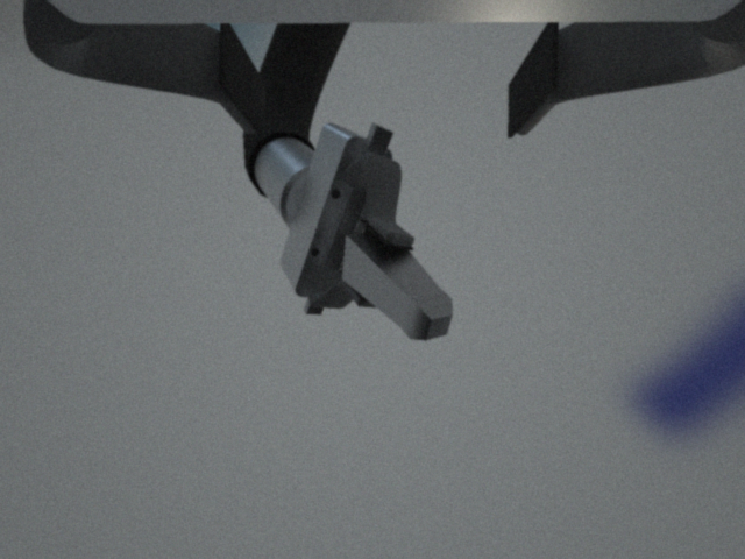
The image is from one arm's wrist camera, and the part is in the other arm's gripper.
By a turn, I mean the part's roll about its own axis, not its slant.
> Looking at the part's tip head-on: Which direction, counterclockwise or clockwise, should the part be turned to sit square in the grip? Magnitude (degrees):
clockwise, 17 deg
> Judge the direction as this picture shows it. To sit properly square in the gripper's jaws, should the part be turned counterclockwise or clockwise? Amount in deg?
clockwise, 17 deg
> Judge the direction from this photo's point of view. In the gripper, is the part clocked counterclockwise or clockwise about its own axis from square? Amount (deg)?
counterclockwise, 17 deg
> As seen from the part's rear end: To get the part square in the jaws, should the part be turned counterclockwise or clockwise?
counterclockwise
